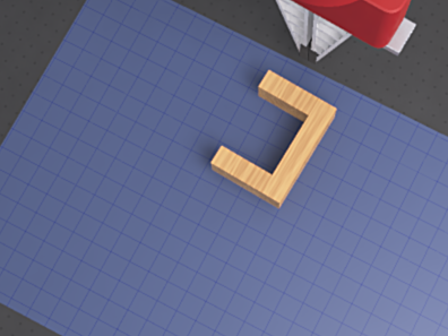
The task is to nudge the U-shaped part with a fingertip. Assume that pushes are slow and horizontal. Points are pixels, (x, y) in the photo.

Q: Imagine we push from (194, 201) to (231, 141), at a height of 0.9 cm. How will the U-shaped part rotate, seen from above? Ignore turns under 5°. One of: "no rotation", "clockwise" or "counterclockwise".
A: clockwise
